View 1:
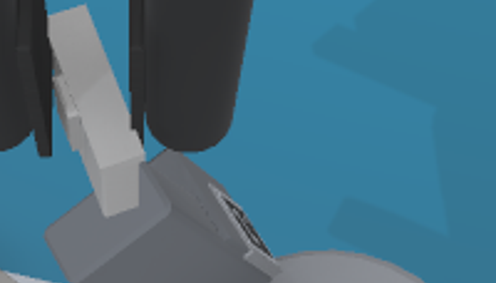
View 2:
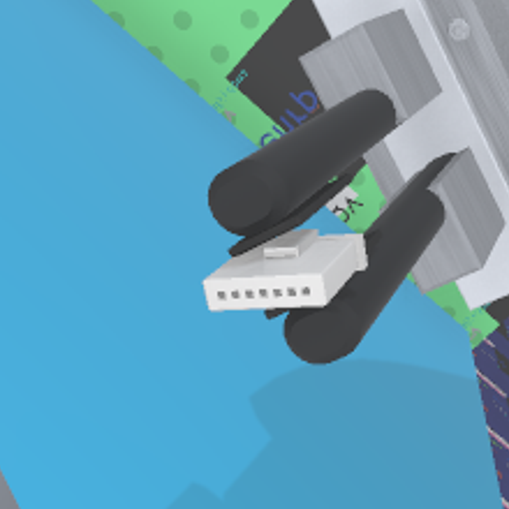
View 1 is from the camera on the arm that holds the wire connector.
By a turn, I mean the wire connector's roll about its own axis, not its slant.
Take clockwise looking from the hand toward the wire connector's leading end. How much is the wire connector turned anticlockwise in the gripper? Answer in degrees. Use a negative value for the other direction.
21

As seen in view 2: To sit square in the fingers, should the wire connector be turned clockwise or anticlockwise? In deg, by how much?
Anticlockwise, 21 degrees

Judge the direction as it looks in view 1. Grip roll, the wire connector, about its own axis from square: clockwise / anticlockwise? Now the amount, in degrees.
Anticlockwise, 21 degrees

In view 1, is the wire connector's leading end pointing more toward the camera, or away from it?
Away

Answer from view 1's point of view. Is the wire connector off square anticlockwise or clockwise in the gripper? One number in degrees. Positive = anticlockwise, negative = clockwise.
21
